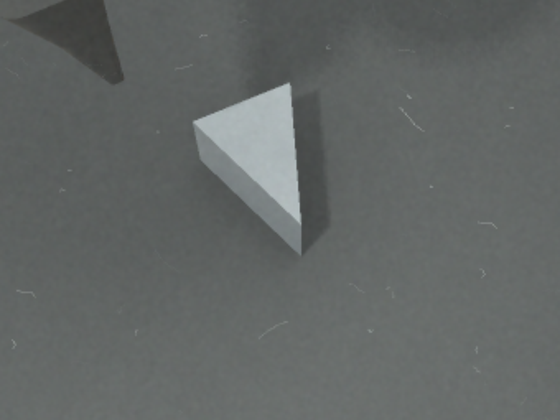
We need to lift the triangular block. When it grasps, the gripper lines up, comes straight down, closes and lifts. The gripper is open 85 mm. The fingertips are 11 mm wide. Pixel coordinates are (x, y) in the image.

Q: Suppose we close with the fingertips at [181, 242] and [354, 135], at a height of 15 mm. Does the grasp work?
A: Yes
